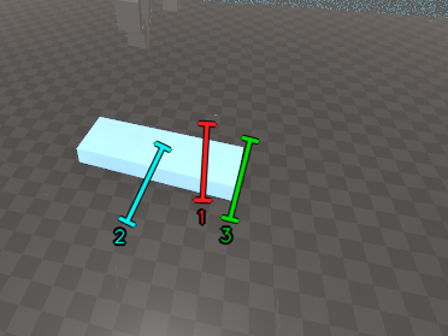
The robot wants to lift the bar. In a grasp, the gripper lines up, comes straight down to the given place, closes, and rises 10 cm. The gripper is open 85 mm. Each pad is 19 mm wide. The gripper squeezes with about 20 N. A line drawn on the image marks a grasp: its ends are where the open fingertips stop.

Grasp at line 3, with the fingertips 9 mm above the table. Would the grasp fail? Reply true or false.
false
